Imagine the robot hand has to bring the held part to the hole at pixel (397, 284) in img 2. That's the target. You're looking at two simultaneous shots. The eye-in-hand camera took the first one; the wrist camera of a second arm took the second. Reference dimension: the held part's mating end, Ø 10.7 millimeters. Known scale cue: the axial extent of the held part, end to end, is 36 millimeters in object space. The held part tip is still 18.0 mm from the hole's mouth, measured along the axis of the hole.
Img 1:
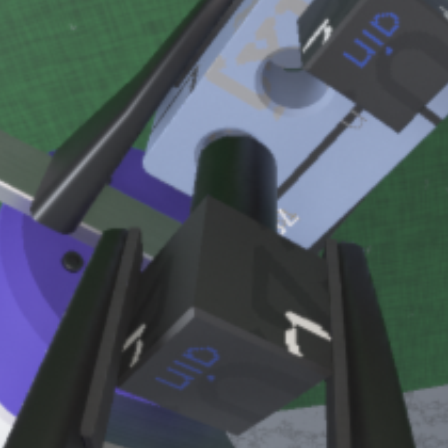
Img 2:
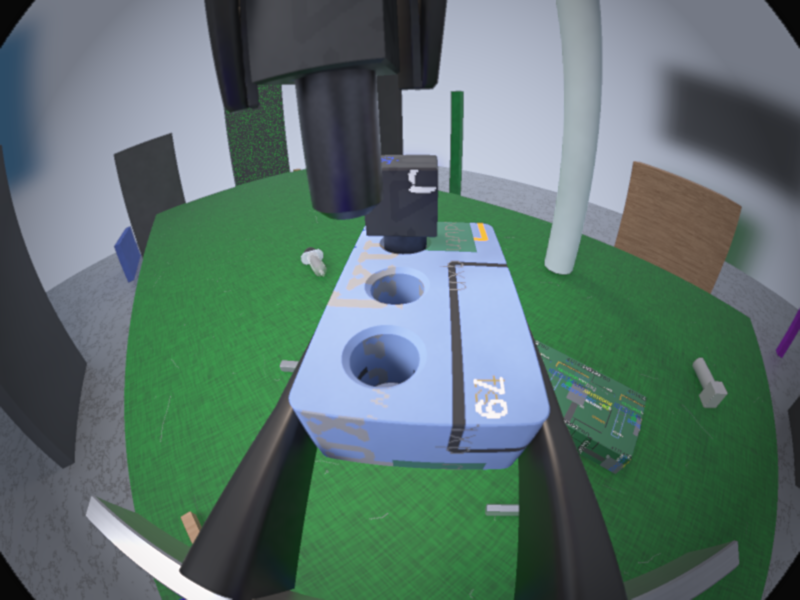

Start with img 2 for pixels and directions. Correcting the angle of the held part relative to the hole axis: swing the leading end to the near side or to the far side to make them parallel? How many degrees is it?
0°
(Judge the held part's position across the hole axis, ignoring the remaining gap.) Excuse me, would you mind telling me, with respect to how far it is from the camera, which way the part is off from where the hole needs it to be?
Too near the camera
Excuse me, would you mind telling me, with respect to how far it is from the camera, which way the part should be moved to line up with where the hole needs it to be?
Farther from the camera
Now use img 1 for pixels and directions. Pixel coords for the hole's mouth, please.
[295, 82]
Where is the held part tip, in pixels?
[237, 160]
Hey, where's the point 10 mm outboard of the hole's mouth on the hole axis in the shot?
[298, 116]
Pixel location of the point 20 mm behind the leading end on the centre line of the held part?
[229, 266]
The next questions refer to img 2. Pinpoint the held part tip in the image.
[348, 210]
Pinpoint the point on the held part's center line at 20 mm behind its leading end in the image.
[335, 76]
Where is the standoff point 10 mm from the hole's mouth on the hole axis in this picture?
[394, 238]
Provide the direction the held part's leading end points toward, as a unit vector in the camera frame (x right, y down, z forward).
[0.04, 0.78, 0.62]
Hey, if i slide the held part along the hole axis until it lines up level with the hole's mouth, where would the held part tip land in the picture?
[361, 304]
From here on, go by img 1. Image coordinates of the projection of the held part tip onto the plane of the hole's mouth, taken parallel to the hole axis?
[241, 93]
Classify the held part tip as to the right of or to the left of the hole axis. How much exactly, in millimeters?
8.5 mm left
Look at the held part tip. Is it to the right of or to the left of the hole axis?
Left
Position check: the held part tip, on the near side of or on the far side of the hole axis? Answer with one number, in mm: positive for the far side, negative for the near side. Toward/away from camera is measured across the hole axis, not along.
+2.0
